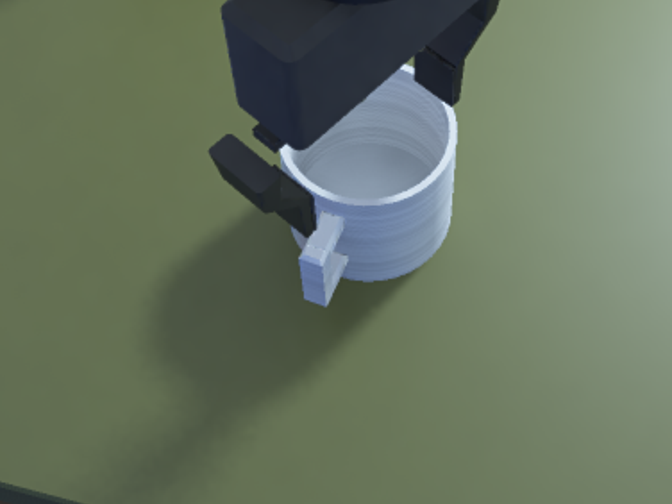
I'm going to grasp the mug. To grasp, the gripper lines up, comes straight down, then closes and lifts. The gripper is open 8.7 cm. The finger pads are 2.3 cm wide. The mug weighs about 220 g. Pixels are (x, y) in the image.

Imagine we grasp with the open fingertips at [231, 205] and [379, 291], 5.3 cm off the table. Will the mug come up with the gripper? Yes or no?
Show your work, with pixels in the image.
Way in: clear.
The fingers overlap it by 1.1 cm from their tips.
Width at the pads: 1.3 cm
Once gripped, the pads press on it head-on.
Weight: about 220 g
Center of mass: [364, 187], 5.7 cm horizontally from the middle of where it's gripped
The pads can hold that.
Answer: Yes
